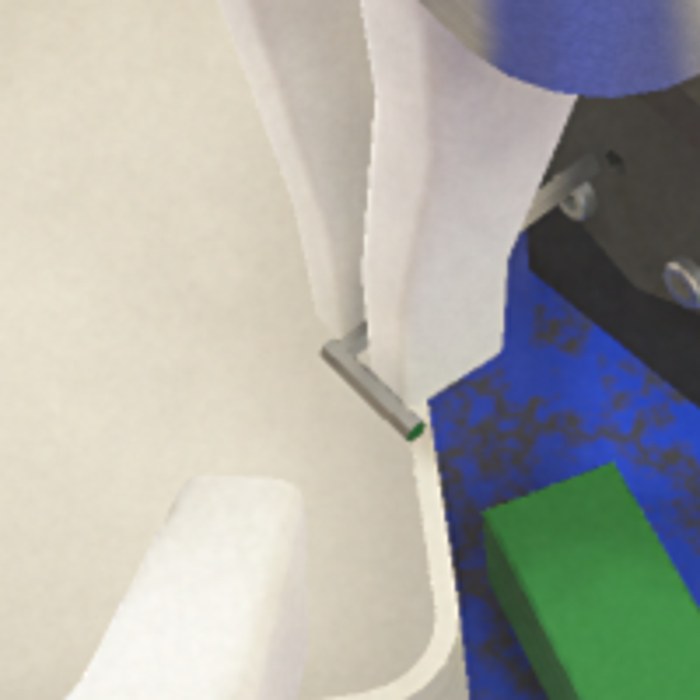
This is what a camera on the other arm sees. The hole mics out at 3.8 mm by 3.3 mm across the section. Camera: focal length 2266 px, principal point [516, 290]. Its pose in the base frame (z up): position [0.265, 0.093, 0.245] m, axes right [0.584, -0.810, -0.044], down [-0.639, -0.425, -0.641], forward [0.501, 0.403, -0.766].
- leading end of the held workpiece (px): [595, 161]
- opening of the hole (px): [616, 163]
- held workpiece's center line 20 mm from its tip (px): [469, 256]
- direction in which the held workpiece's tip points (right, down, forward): [0.75, -0.58, 0.33]
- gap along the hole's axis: 1.6 mm
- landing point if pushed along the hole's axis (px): [604, 154]
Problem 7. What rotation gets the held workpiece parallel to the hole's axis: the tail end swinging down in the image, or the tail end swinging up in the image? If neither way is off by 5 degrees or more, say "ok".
ok
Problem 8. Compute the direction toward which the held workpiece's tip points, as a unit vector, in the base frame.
[0.97, -0.23, 0.08]
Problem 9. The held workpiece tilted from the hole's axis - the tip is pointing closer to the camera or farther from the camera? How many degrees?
4 degrees closer
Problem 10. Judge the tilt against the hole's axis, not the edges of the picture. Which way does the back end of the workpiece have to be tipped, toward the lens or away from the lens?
Toward the lens
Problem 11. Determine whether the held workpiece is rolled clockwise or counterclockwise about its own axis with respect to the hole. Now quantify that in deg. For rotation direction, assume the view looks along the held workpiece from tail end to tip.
Unclear from this view: probably between 49 degrees clockwise and 16 degrees counterclockwise. A closer look or another angle would help.
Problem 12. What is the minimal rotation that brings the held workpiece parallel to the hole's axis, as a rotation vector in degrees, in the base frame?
[1, 4, 1]
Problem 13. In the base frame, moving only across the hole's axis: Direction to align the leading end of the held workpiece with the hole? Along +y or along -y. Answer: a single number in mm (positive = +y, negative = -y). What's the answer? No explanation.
-2.0
